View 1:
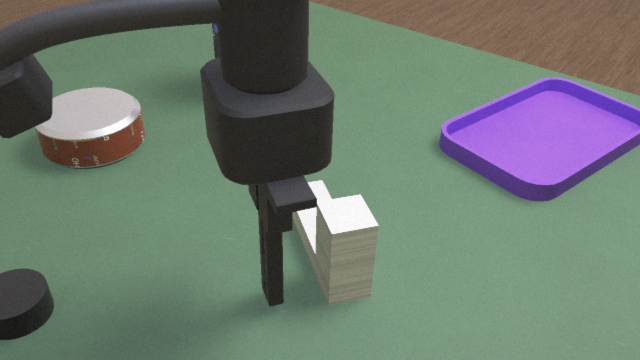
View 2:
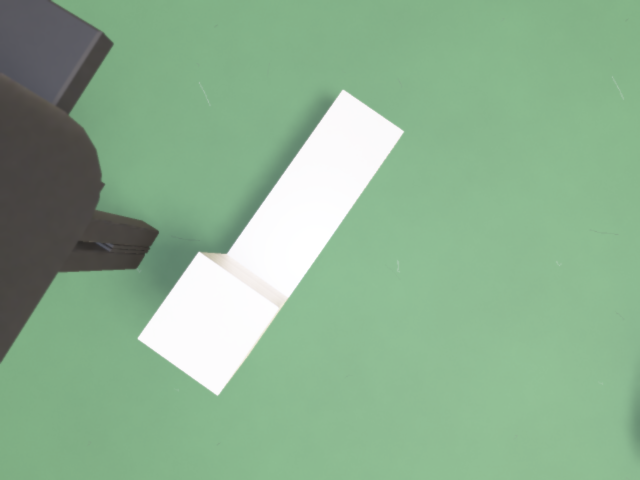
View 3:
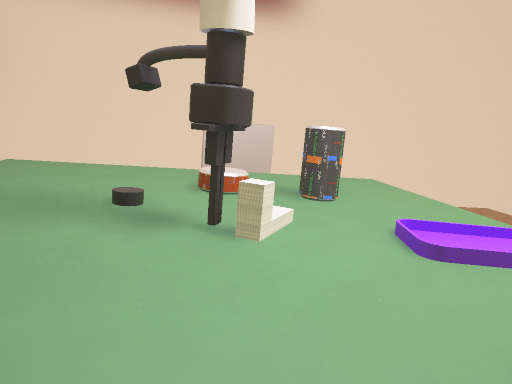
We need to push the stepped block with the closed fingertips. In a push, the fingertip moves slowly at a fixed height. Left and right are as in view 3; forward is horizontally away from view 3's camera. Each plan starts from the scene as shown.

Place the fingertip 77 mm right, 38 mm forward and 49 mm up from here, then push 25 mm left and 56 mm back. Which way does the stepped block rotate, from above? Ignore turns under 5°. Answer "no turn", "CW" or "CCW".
CW

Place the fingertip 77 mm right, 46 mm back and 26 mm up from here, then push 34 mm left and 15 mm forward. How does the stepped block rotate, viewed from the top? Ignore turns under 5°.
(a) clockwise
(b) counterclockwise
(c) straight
a

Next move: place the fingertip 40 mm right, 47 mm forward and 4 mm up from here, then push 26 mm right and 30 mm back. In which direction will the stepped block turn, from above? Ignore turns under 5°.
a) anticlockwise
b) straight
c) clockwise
c

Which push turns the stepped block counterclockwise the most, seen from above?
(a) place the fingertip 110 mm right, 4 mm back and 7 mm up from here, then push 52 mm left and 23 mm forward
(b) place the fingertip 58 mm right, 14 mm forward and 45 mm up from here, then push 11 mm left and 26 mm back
(a)

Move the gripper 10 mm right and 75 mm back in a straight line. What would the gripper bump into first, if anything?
Nothing

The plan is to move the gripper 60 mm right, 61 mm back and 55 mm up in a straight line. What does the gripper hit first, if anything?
The stepped block

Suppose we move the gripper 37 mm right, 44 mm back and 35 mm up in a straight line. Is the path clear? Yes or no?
No

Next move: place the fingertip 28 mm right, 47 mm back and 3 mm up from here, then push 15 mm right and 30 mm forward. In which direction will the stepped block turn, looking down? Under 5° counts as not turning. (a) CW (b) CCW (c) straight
c

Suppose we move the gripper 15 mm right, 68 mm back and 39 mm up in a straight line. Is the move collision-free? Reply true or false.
true
